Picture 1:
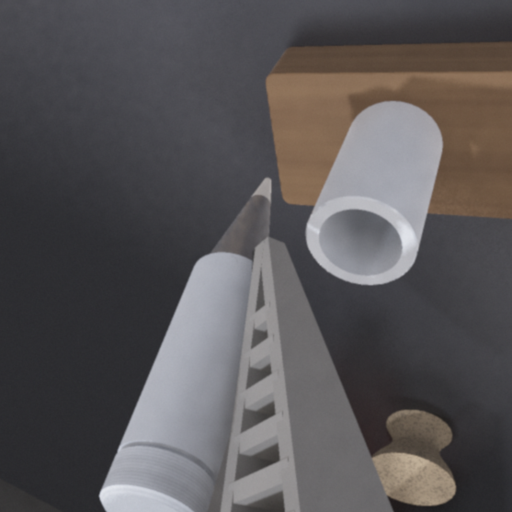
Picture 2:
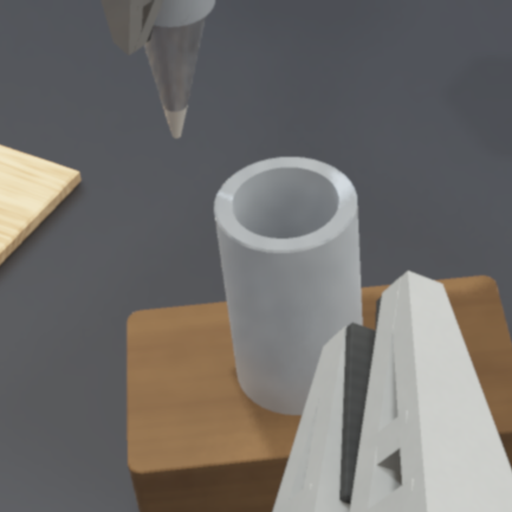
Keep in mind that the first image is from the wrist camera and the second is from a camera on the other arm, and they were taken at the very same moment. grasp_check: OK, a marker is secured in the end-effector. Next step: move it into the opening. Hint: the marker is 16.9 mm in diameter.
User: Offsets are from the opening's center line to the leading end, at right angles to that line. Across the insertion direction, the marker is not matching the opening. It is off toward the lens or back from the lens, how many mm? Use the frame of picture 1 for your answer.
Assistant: Toward the lens, 9.6 mm.

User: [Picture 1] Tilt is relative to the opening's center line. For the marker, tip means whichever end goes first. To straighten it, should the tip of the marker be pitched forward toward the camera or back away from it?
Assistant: The tip should be pitched back away from the camera.

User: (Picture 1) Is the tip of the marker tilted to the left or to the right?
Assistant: The tip is tilted to the left.

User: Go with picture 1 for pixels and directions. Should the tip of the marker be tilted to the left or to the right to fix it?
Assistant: The tip should be tilted to the right.
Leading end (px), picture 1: [267, 180]
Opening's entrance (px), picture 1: [359, 243]
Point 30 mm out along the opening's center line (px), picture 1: [331, 326]
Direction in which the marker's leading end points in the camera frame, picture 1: [0.25, -0.71, 0.66]
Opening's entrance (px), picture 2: [285, 202]
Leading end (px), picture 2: [176, 135]
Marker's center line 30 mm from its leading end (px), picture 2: [170, 17]
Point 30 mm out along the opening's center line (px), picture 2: [274, 79]
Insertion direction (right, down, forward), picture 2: [0.02, 0.69, 0.73]
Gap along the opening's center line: 3.4 mm
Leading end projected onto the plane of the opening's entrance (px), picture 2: [178, 148]
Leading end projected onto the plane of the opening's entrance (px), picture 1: [272, 172]
